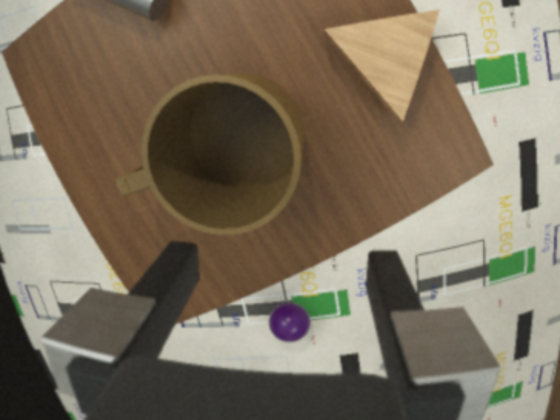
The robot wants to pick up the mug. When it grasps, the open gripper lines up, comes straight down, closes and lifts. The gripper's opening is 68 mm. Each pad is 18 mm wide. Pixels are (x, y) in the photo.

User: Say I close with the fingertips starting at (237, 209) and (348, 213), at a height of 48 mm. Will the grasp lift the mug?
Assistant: No.
